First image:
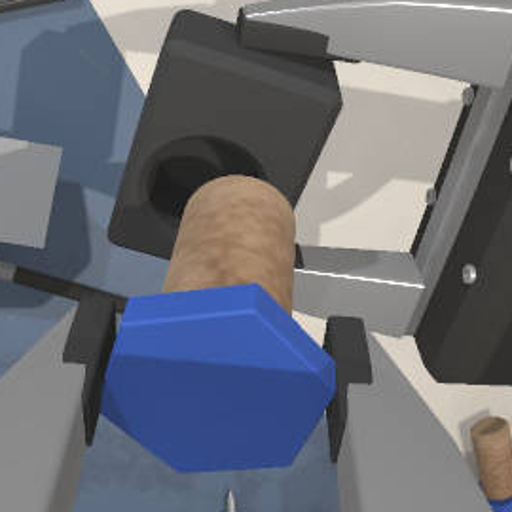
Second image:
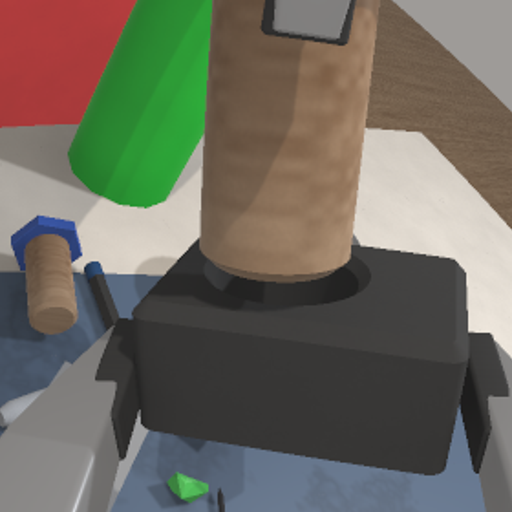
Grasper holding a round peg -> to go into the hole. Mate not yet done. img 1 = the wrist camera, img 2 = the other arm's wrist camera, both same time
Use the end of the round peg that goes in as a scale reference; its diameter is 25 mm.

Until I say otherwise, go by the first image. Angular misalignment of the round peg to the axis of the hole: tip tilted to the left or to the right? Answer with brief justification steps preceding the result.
Tip at (239, 220)
50 mm back along its center line: (216, 373)
If it were straight, that would be at (231, 381)
The difference has a component of 15.9 px to the left
At about 5.87 px/mm, that's 15.9 / 5.87 = 2.7 mm
Its back end leans asin(2.7 / 50) = 3° that way, so its tip points to the right
Final answer: Right
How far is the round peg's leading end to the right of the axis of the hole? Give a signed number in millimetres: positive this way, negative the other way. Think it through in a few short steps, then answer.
Tip at (239, 220), hole at (203, 194)
Gap along the axis ≈ 5.4 mm
Pushed straight in, it lands at (240, 207)
Its miss has a component of 38.2 px to the right
Scale that way ≈ 4.39 px/mm
Offset = 38.2 / 4.39 = 8.7 mm
Final answer: 8.7
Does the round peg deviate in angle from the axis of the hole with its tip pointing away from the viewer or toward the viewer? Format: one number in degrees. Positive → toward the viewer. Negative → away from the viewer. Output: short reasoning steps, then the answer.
Tip at (239, 220)
50 mm back along its center line: (216, 373)
If it were straight, that would be at (231, 381)
The difference has a component of 6.0 px toward the viewer
At about 4.11 px/mm, that's 6.0 / 4.11 = 1.5 mm
Its back end leans asin(1.5 / 50) = 2° that way, so its tip points away from the viewer
Final answer: -2
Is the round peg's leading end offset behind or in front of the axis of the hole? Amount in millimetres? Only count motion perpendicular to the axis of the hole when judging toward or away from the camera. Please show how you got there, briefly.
The first image: tip at (239, 220), hole at (203, 194)
The second image: tip at (274, 259), hole at (287, 268)
Let g be the gap along the axis, d the offset away from the first image's camera, and s the offset to the right in the first image
s ≈ 8.7 mm
In the first image it looks 4.7 mm out along the axis: 0.52 g + 0.85 d - 0.04 s = 4.7
In the second image it looks 1.5 mm out along the axis: 0.92 g - 0.02 d - 0.39 s = 1.5
Solving: g = 5.4 mm, d = 2.6 mm
Final answer: Behind, 2.6 mm
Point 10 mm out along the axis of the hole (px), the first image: (200, 218)
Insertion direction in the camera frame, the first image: [0.02, -0.70, 0.72]
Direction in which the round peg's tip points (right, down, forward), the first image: [0.07, -0.67, 0.74]
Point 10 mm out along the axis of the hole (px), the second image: (290, 216)
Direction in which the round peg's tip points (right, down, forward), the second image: [-0.10, 0.87, 0.49]
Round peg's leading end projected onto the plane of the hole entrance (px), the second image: (273, 288)
